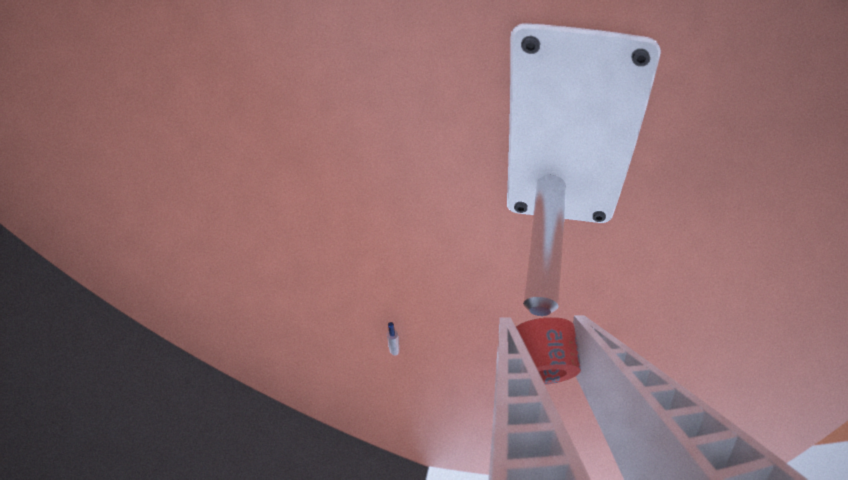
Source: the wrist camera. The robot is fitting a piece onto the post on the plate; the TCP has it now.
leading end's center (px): (541, 330)
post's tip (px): (540, 311)
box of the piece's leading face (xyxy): [509, 316, 574, 342]
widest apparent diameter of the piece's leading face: 65 px
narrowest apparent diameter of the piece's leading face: 24 px
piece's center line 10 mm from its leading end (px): (545, 363)
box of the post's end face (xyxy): [529, 306, 550, 316]
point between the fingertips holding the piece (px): (540, 339)
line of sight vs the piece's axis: 68°
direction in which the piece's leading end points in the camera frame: [0.00, -0.83, 0.56]
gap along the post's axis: 5.3 mm
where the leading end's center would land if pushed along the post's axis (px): (543, 314)
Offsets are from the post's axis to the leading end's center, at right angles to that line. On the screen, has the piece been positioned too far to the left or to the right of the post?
It has been positioned too far to the right.
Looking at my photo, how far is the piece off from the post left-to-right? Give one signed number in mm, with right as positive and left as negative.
+1.2 mm
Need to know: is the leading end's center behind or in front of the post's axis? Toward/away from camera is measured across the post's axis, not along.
behind
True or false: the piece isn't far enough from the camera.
False
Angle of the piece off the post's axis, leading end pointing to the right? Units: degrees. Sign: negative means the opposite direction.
-13
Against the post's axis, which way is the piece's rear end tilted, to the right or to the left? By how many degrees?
right, 13°
